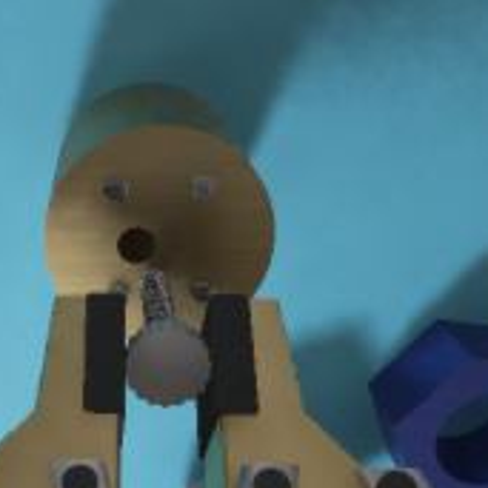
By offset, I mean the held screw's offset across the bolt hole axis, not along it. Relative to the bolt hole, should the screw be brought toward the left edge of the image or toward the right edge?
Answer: It should be brought toward the left edge.
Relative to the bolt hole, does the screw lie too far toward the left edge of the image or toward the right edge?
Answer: It lies too far toward the right edge.
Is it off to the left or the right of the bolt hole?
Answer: right
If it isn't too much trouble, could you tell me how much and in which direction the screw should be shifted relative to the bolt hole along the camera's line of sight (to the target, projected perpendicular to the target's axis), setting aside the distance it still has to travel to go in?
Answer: 6.2 mm toward the camera
